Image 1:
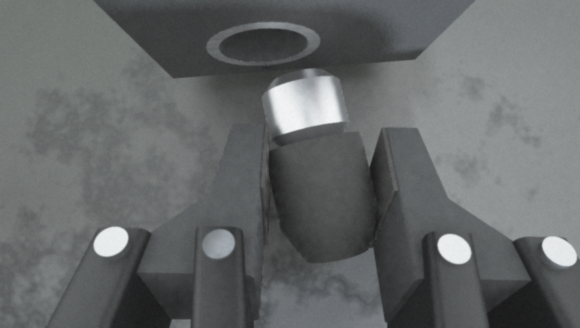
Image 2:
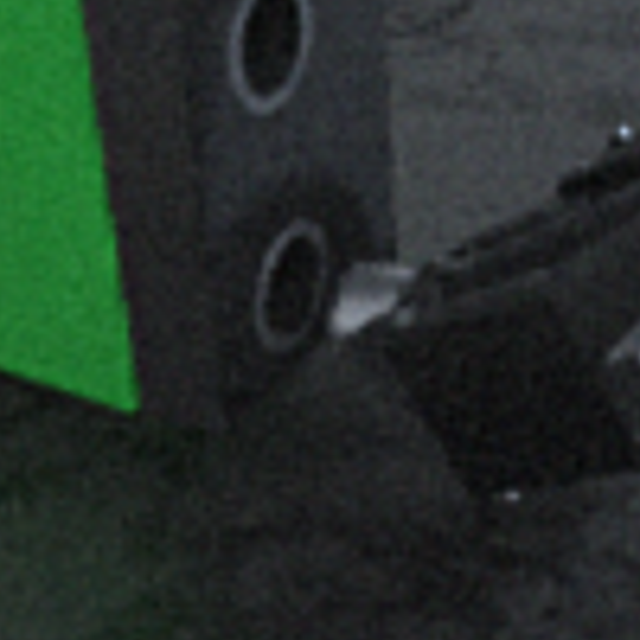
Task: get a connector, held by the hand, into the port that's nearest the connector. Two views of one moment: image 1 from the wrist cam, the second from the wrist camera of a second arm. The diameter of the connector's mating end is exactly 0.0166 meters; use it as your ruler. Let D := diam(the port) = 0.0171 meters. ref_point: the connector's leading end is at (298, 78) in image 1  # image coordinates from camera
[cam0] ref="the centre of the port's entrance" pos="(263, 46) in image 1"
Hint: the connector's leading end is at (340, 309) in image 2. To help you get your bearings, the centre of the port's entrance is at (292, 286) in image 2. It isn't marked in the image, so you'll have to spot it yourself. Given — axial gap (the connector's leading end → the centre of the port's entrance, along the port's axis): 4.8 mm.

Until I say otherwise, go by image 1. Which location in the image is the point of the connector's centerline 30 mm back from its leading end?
(329, 220)
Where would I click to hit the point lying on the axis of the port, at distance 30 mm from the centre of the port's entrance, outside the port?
(276, 203)
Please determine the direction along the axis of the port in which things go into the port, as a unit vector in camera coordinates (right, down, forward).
[-0.08, -0.99, 0.06]
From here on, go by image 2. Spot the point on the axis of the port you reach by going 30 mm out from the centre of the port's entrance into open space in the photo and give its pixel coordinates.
(462, 329)
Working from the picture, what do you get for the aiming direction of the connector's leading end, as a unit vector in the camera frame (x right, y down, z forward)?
[-0.92, -0.14, 0.37]
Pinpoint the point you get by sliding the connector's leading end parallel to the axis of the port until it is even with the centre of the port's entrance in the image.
(315, 302)
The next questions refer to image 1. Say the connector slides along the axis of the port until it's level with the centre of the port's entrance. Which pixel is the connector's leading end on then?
(296, 56)
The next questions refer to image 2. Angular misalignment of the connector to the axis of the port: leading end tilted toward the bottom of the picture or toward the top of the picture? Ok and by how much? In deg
down, 4°
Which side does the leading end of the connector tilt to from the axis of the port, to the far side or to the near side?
near side
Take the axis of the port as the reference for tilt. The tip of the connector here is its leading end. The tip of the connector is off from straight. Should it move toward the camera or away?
away
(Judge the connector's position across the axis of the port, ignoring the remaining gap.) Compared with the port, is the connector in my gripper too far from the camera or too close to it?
It's too far from the camera.
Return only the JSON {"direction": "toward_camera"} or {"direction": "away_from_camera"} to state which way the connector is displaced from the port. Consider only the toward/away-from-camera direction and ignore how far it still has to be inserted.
{"direction": "away_from_camera"}
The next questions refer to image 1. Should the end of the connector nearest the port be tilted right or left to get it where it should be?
right
